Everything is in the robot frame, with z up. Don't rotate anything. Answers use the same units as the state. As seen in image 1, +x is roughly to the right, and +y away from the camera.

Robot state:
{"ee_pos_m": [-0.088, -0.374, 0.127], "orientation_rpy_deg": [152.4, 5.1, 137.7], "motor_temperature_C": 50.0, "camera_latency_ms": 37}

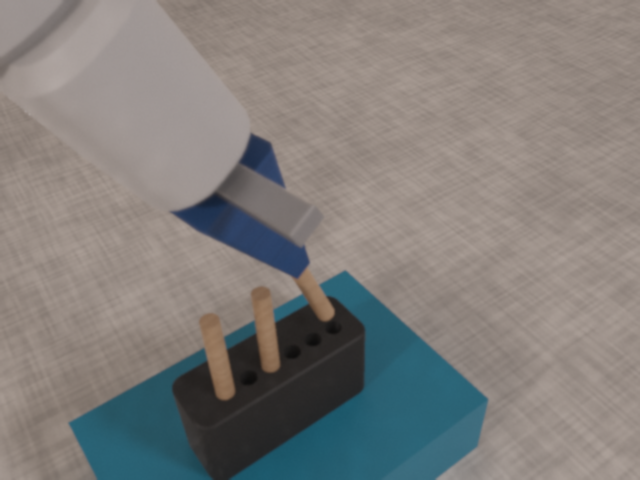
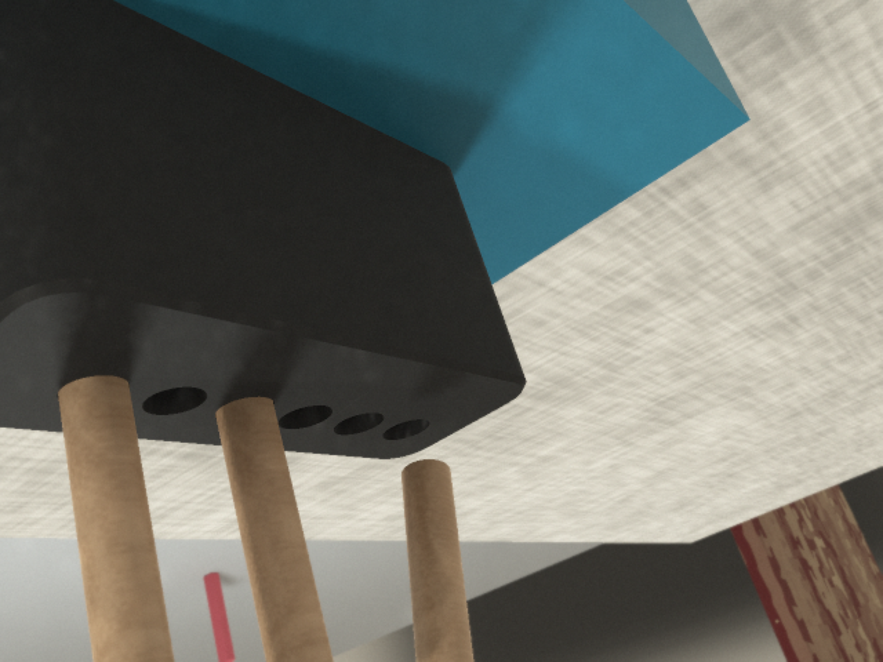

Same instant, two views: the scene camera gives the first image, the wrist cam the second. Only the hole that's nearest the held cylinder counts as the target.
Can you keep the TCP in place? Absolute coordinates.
[-0.088, -0.374, 0.127]

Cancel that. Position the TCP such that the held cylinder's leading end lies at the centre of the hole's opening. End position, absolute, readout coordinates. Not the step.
[-0.085, -0.375, 0.119]
